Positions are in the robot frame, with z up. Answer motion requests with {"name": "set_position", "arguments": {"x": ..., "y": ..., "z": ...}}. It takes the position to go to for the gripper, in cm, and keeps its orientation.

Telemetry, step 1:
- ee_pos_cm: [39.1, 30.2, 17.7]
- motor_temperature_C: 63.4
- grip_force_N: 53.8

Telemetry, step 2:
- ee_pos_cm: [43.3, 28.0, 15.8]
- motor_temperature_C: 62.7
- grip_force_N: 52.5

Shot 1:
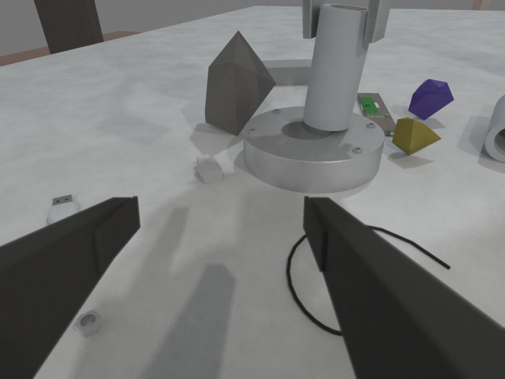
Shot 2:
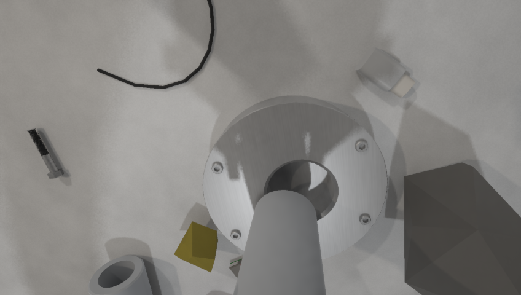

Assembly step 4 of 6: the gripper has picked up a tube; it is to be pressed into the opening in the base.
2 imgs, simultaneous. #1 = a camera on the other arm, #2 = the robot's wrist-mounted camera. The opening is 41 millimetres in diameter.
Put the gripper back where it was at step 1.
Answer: {"name": "set_position", "arguments": {"x": 39.1, "y": 30.2, "z": 17.7}}
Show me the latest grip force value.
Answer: 52.5 N
